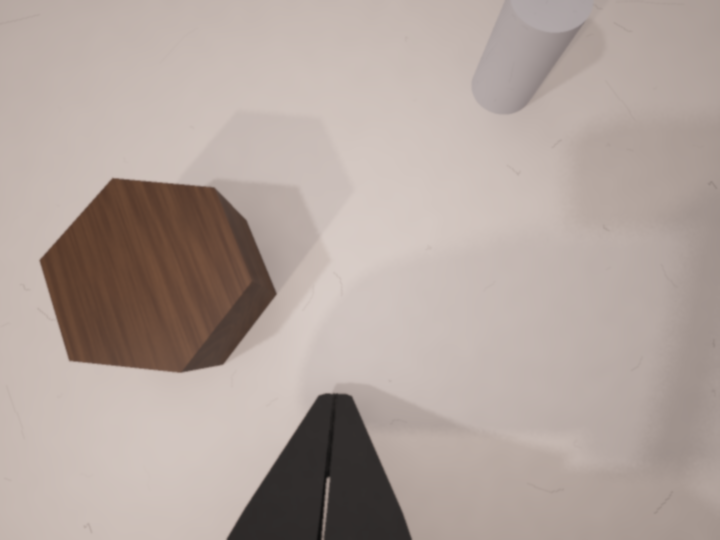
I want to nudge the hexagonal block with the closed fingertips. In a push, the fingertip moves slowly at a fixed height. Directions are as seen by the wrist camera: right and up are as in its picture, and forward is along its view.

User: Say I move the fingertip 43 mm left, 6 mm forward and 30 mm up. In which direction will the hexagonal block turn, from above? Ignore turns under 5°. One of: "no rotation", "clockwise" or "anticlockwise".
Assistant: no rotation

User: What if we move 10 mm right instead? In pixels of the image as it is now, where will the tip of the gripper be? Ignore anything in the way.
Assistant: (363, 396)

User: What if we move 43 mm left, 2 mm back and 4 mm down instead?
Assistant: (218, 408)

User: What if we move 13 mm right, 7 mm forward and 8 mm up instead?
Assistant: (370, 370)
